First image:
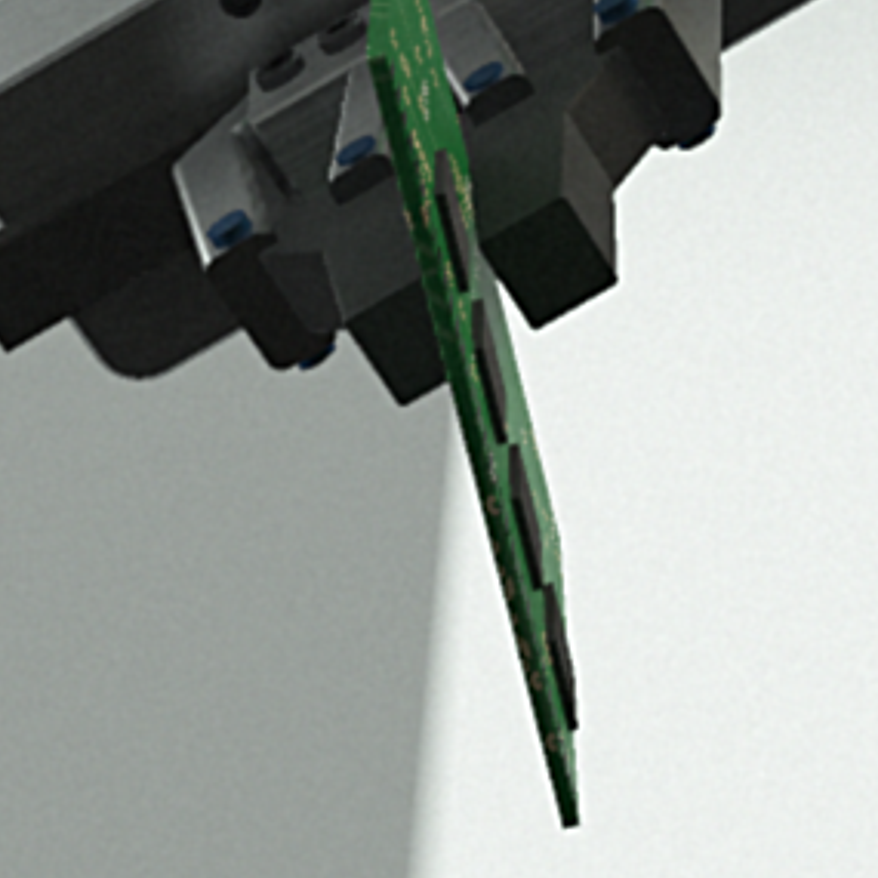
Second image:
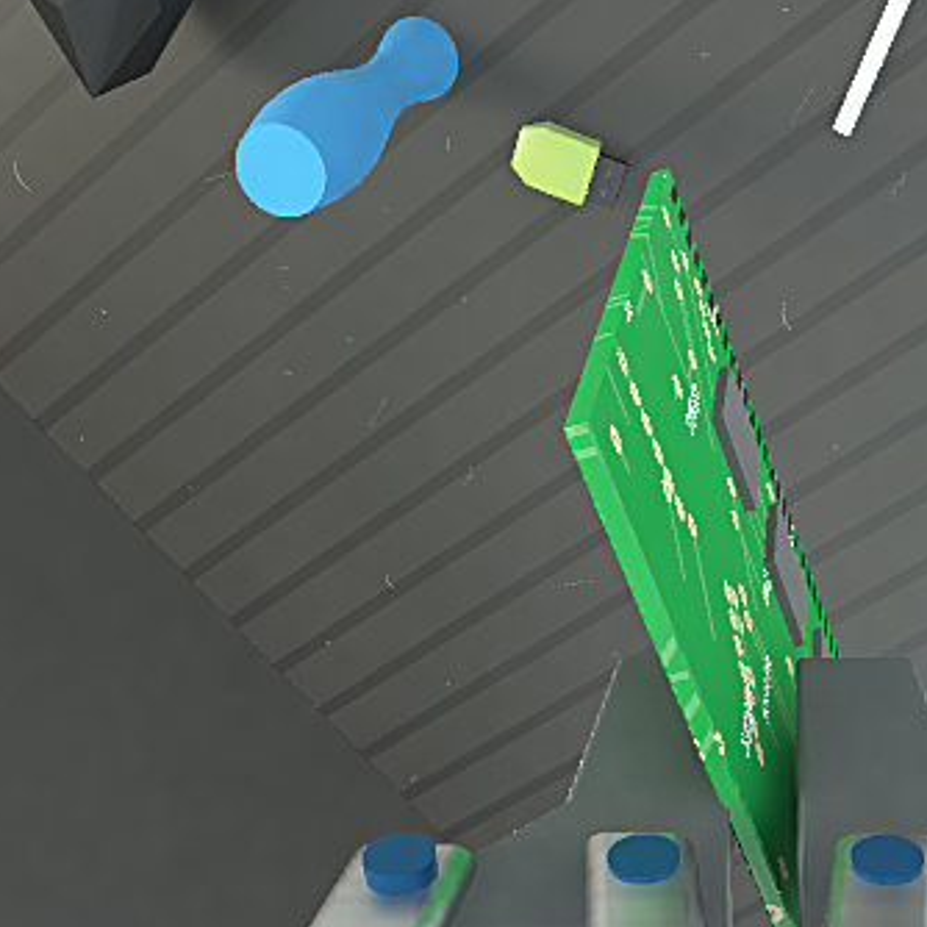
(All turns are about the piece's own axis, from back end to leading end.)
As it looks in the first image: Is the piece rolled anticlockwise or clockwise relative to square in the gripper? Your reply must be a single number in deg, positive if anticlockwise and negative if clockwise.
-18
